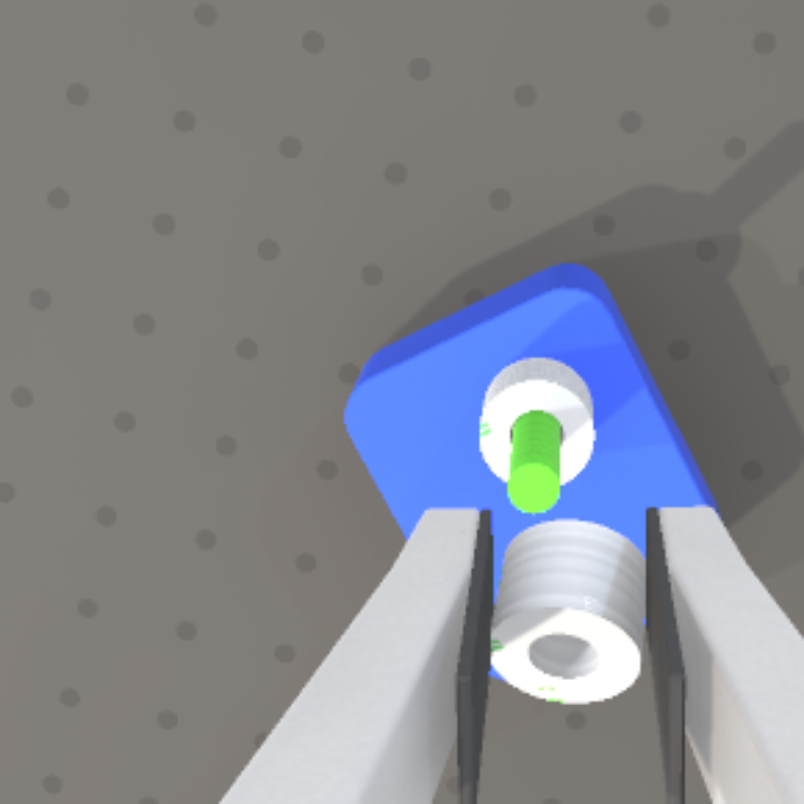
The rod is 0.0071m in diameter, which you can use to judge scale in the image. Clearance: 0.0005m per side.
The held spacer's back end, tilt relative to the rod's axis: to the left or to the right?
left

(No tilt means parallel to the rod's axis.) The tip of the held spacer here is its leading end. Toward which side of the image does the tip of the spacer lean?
Right

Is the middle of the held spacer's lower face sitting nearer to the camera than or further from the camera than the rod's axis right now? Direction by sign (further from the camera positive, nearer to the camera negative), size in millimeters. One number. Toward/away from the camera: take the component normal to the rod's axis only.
-0.3

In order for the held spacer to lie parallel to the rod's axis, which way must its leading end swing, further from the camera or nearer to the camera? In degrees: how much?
further, 27 degrees

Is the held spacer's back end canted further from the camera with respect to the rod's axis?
yes

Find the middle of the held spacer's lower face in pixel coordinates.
[576, 567]

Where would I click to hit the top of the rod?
[533, 488]

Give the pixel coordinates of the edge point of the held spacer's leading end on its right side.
[648, 574]

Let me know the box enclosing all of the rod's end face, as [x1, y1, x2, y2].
[507, 463, 560, 513]

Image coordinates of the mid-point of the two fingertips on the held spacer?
[569, 566]

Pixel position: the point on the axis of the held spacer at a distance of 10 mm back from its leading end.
[566, 636]

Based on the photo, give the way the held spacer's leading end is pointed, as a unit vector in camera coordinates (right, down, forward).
[0.12, -0.62, 0.77]

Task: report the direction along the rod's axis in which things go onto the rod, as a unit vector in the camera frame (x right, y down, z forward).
[0.00, -0.21, 0.98]

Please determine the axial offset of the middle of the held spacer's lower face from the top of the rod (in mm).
26.1 mm

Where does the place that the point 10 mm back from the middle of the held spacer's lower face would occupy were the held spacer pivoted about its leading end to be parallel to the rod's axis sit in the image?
[577, 604]

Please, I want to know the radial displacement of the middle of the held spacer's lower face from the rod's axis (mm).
5.5 mm
